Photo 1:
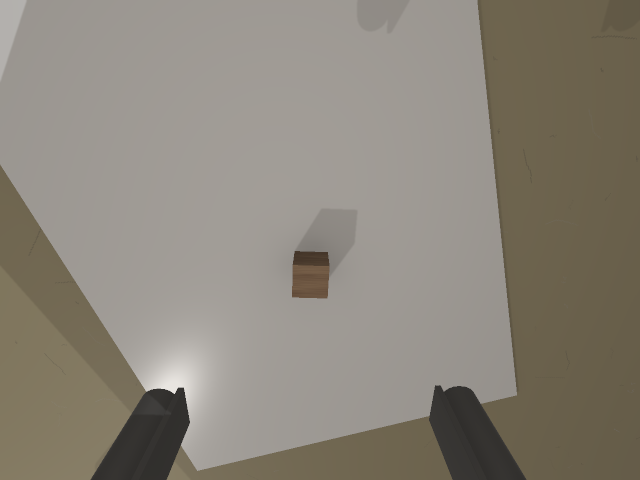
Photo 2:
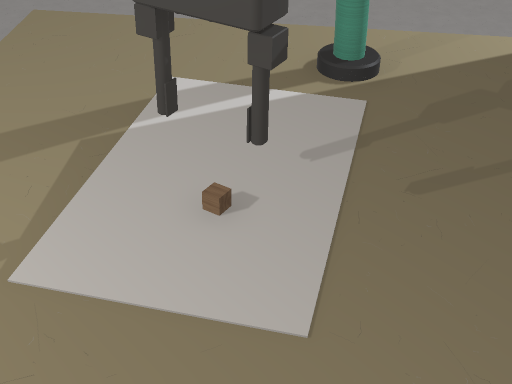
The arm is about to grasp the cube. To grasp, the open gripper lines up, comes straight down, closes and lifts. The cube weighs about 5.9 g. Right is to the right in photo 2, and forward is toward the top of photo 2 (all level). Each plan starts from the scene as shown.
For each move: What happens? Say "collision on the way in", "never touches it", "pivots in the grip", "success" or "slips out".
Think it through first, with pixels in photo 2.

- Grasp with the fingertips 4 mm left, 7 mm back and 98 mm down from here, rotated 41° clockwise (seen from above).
Open fingertips: (198, 189) and (220, 239)
Their height above the table: 2 mm
Way in: clear.
The fingers overlap it by 19 mm from their tips.
They meet a corner or a slope.
That's too steep for friction to hold.
Answer: slips out

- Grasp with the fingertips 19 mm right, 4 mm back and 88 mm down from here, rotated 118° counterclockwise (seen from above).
Open fingertips: (227, 231) and (234, 180)
Their height above the table: 12 mm
Way in: clear.
The fingers overlap it by 10 mm from their tips.
They meet a corner or a slope.
That's too steep for friction to hold.
Answer: slips out

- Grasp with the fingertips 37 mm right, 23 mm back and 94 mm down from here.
Open fingertips: (211, 207) and (288, 235)
Their height above the table: 6 mm
Way in: a finger hits the cube at (208, 194).
Answer: collision on the way in

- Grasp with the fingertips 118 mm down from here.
Open fingertips: (178, 212) and (250, 240)
Their height above the table: -19 mm
Way in: a finger hits the table at (247, 230).
Answer: collision on the way in

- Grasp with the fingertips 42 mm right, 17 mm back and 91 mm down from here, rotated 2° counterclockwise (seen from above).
Open fingertips: (215, 202) and (293, 228)
Their height above the table: 9 mm
Way in: a finger hits the cube at (210, 195).
Answer: collision on the way in
